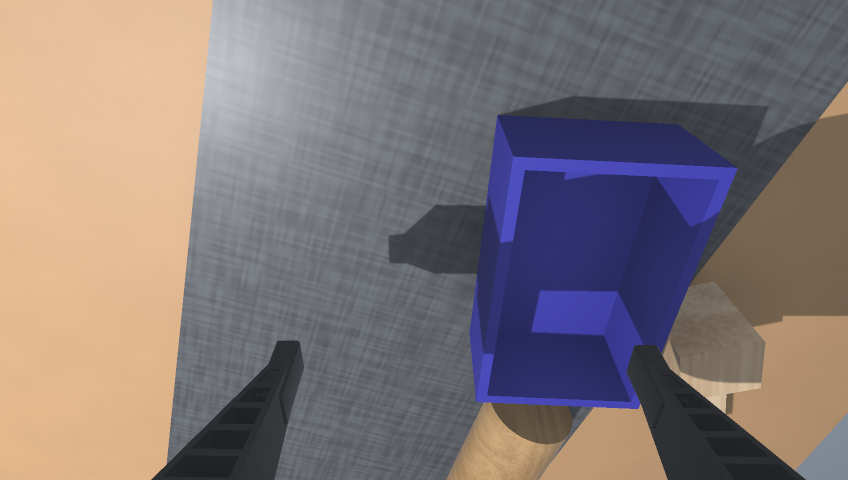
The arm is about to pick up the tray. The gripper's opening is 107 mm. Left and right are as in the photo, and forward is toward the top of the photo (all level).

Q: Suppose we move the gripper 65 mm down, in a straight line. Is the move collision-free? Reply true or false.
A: false

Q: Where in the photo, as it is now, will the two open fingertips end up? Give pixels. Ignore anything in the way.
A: (336, 248) and (578, 251)

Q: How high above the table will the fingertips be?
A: -7 mm
